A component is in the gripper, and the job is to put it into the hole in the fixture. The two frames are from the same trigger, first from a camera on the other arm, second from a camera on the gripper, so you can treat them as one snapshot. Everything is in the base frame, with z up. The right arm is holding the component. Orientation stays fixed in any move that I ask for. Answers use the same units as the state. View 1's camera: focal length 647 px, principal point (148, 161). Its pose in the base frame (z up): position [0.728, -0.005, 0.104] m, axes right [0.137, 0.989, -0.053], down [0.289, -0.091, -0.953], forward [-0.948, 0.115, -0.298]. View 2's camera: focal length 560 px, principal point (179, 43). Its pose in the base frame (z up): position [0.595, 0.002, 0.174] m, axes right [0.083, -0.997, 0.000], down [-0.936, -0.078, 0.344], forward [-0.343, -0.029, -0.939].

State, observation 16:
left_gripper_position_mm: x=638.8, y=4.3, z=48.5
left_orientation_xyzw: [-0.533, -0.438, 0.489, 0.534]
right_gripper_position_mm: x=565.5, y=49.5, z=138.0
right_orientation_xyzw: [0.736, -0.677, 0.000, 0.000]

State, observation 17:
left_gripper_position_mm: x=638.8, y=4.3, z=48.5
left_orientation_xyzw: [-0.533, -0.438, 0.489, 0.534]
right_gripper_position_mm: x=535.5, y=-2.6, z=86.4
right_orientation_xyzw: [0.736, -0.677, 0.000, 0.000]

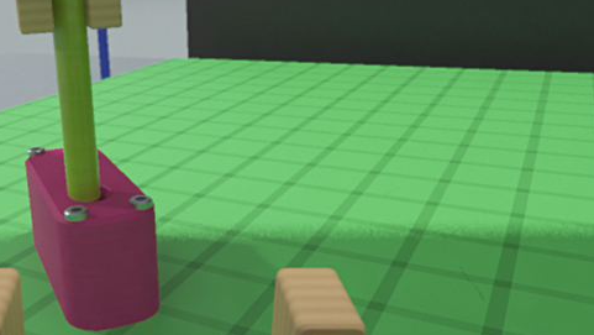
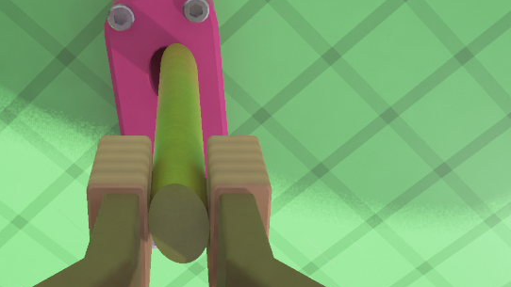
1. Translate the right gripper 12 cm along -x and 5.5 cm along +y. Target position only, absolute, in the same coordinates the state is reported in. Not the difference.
x=415.5, y=52.4, z=86.4

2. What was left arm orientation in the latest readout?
[-0.533, -0.438, 0.489, 0.534]

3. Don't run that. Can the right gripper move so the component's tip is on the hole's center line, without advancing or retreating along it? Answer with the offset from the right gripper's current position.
x=-2.1, y=2.8, z=0.0
